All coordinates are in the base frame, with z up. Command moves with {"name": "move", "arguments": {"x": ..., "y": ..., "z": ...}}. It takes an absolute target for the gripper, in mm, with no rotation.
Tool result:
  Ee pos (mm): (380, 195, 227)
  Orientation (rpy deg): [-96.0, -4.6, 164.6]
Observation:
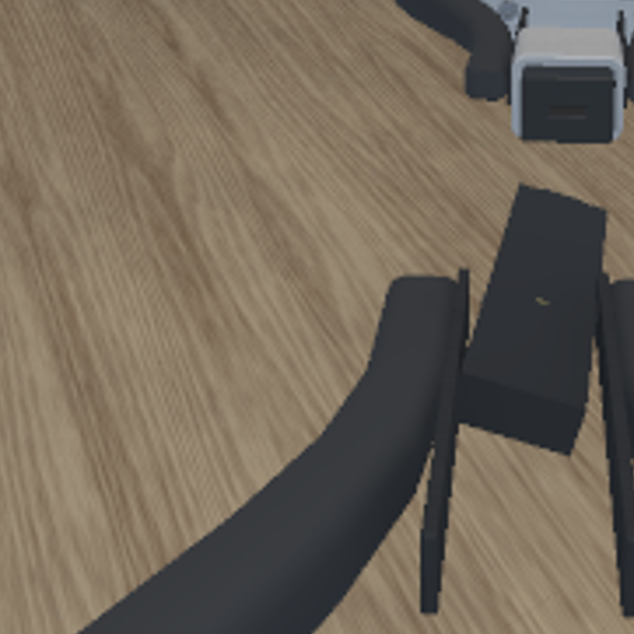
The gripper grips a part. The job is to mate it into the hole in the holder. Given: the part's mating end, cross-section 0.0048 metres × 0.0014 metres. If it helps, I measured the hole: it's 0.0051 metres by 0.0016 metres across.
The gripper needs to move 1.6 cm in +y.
{"name": "move", "arguments": {"x": 380, "y": 211, "z": 227}}
